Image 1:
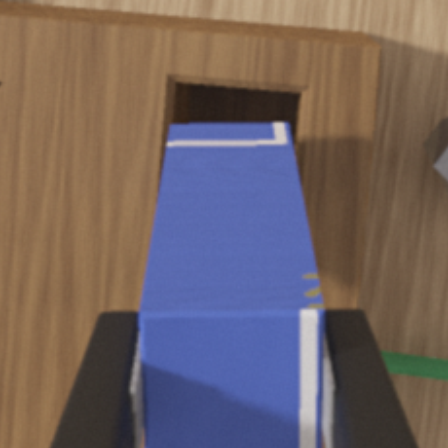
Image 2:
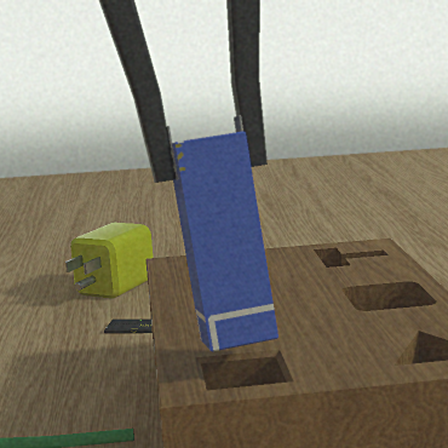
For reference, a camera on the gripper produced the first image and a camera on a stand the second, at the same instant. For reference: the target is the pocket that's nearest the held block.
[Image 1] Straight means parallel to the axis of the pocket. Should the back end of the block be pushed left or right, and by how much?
Left, 4°
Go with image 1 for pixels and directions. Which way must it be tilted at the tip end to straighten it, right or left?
right
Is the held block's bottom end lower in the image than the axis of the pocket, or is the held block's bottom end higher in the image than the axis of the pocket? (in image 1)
Lower
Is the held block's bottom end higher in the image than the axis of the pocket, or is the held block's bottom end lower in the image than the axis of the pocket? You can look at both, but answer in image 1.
Lower
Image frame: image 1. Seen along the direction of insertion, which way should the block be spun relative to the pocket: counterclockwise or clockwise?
It should be spun clockwise.
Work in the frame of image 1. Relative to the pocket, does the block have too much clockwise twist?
No.
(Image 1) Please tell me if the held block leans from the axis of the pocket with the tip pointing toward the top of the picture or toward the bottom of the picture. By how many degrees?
11° up
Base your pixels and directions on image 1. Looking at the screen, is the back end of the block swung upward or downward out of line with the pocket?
downward
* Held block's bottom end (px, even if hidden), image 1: (230, 177)
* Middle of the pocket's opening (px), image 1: (232, 151)
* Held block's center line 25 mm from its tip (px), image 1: (230, 236)
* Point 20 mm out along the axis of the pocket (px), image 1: (225, 172)
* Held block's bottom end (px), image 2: (238, 340)
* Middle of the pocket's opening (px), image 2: (242, 369)
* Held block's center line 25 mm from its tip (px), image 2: (226, 266)
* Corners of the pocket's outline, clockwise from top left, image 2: (200, 358), (275, 351), (287, 380), (206, 388)
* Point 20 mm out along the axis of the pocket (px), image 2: (239, 312)
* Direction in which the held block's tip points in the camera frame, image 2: [0.16, 0.98, 0.14]
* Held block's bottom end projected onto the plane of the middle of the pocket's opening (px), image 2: (240, 365)
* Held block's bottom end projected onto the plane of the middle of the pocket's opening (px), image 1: (233, 167)
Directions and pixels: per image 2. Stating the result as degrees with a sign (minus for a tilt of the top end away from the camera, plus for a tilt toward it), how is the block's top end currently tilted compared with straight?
-10°
